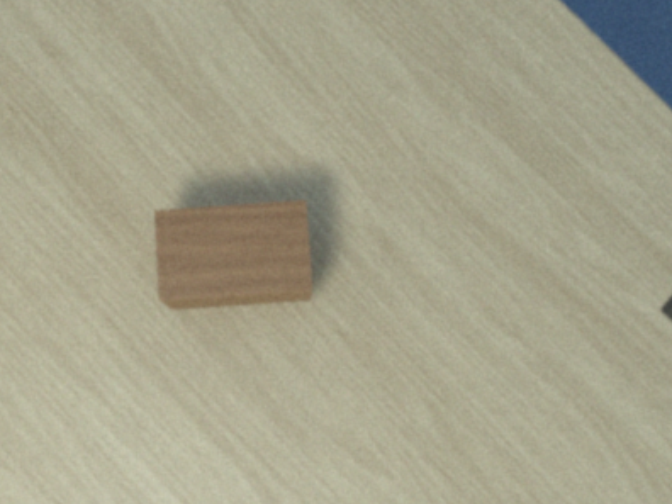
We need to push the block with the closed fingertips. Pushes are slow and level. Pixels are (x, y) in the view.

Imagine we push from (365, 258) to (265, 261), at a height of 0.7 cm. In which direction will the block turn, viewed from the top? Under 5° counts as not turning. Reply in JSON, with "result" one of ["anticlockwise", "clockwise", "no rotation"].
{"result": "no rotation"}
